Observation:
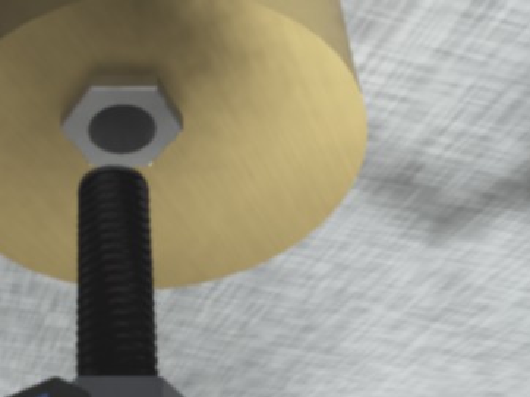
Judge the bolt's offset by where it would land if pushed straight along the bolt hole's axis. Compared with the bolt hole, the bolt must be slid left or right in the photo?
Right
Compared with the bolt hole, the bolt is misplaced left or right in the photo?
Left
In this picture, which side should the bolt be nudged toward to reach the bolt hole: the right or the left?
It should be nudged toward the right.
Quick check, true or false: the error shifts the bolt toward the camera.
True
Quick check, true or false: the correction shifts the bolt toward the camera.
False
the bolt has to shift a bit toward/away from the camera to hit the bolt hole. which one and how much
away, 9 mm
